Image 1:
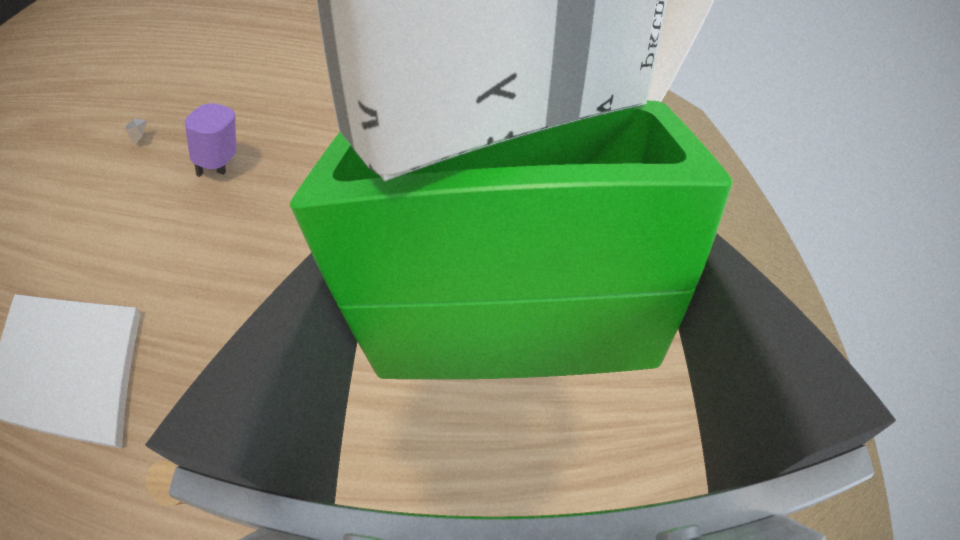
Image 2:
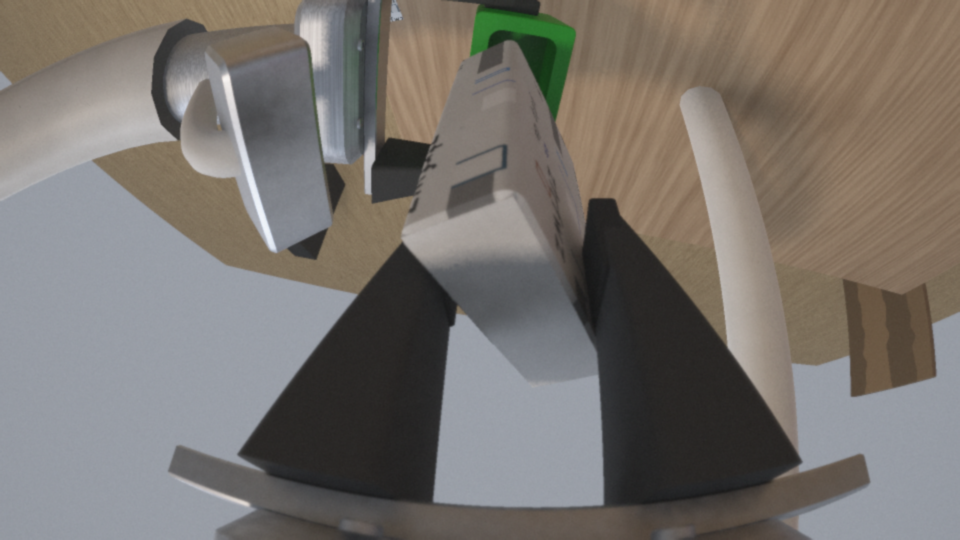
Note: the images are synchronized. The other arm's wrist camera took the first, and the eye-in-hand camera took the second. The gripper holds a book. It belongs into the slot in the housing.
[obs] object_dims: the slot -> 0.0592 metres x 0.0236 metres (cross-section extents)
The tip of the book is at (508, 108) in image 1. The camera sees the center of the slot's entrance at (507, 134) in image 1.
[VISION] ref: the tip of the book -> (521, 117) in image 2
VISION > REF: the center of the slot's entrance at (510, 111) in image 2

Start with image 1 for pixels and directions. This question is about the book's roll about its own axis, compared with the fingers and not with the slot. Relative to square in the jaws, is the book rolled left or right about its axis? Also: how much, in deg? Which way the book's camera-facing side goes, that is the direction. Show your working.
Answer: Across its tip, its midline runs from (357, 152) to (610, 87)
Square in the fingers, that would run from (349, 124) to (643, 107)
So it's rolled about 23° right
Final answer: 23 degrees right

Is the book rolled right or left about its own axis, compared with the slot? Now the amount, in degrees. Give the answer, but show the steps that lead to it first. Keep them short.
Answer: Across its tip, its midline runs from (357, 152) to (610, 87)
Matched to the slot, that would run from (355, 110) to (655, 121)
So it's rolled about 35° right
Final answer: 35 degrees right

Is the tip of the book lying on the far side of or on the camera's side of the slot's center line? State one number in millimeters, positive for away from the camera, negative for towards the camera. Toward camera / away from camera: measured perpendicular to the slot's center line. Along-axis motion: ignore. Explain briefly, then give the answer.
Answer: Image 1: tip at (508, 108), slot at (507, 134)
Image 2: tip at (521, 117), slot at (510, 111)
Let g be the gap along the axis, d the offset away from image 1's camera, and s the offset to the right in image 1
s ≈ 0.5 mm
In image 1 it looks 4.7 mm out along the axis: 0.91 g + 0.42 d = 4.7
In image 2 it looks 3.3 mm across the axis (right is positive): 0.94 d - 0.35 s = 3.3
Solving: g = 3.5 mm, d = 3.7 mm
Final answer: 3.7

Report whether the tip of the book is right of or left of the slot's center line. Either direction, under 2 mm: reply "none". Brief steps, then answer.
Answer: Tip at (508, 108), slot at (507, 134)
Gap along the axis ≈ 3.5 mm
Pushed straight in, it lands at (509, 125)
Its miss has a component of 2.7 px right
Scale that way ≈ 5.64 px/mm
Offset = 2.7 / 5.64 = 0.5 mm
Final answer: none

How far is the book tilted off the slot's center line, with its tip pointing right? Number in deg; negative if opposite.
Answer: -6

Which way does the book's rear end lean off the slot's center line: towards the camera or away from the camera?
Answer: Towards

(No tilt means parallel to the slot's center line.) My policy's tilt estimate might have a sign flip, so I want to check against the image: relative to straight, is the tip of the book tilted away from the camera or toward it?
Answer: The tip is tilted away from the camera.

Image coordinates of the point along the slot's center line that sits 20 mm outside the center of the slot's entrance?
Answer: (498, 20)

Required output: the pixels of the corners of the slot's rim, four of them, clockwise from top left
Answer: (363, 125), (648, 108), (694, 164), (325, 184)

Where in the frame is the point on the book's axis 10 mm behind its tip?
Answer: (511, 55)

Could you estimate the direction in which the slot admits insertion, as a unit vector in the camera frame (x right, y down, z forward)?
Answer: [0.10, 0.71, 0.69]

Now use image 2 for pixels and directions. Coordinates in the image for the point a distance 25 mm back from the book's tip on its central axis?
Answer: (522, 151)

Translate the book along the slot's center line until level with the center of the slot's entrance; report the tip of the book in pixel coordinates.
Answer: (520, 114)

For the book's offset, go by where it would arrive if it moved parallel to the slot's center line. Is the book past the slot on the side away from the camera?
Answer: Yes

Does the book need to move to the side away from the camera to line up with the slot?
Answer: No

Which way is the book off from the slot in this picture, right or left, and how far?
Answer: Right, 3.3 mm
